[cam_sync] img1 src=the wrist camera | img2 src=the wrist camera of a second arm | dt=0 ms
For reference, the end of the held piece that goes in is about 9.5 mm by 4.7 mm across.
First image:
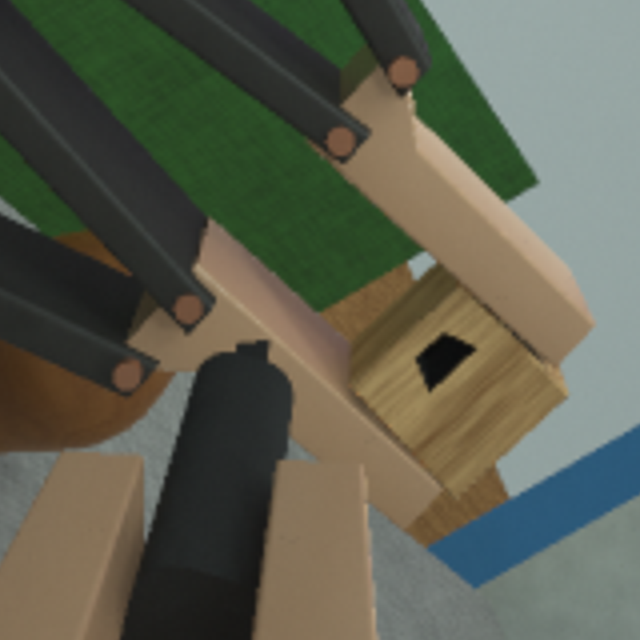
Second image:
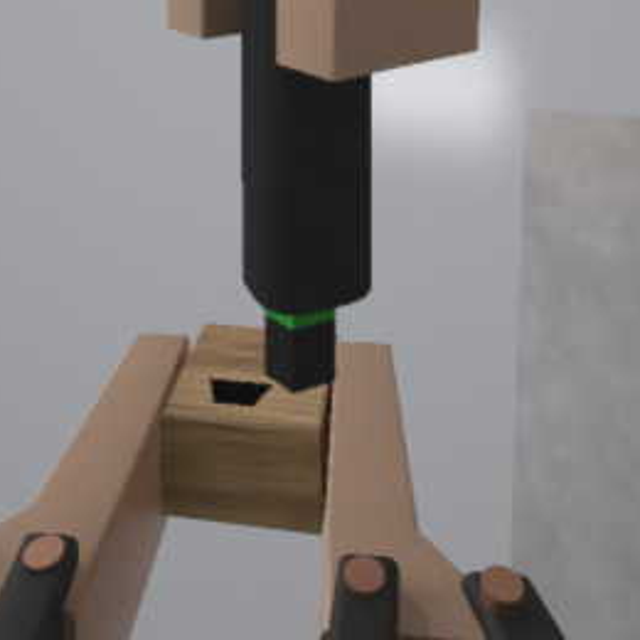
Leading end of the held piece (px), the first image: (248,365)
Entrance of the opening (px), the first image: (441,358)
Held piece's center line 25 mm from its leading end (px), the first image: (228,461)
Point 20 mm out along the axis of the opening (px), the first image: (450,422)
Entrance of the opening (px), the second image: (237,392)
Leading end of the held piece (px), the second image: (306,376)
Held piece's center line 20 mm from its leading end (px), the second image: (306,216)
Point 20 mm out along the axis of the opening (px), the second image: (235,271)
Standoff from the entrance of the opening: 21.6 mm
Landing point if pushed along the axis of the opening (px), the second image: (309,548)
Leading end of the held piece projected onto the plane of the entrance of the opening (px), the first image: (261,302)

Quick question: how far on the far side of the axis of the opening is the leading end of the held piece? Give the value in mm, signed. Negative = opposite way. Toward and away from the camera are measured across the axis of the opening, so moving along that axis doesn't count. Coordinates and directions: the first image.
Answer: -7.3

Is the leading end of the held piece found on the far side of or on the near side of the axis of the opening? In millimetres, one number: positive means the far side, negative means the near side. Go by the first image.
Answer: -7.3

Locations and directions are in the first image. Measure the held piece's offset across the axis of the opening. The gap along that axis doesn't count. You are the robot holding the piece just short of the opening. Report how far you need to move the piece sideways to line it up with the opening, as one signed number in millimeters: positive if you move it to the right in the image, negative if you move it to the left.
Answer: +29.7 mm

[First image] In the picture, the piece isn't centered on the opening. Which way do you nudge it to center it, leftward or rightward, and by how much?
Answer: Rightward, 29.7 mm

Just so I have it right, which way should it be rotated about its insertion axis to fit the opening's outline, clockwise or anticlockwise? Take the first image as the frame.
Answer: Clockwise

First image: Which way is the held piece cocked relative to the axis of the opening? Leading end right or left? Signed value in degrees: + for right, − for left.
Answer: 0.4
